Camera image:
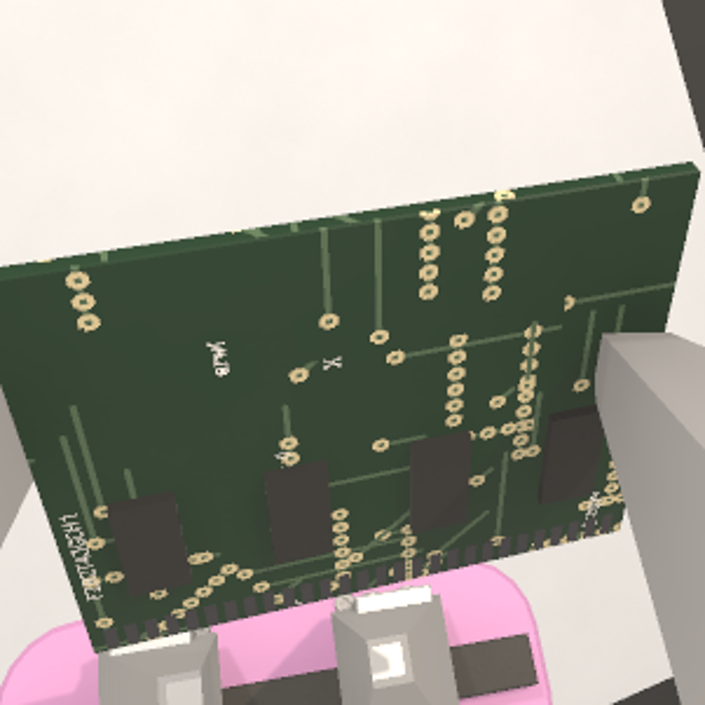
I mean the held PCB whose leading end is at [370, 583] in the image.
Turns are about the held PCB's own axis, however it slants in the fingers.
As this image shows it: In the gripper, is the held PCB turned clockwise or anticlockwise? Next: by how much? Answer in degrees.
14° anticlockwise

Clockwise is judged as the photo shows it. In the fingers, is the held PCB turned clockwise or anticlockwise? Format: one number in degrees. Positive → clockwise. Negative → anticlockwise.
-14

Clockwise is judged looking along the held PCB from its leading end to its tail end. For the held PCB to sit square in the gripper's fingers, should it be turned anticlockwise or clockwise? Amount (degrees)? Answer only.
14° anticlockwise

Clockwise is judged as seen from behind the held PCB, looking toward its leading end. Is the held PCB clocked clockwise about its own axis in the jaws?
no
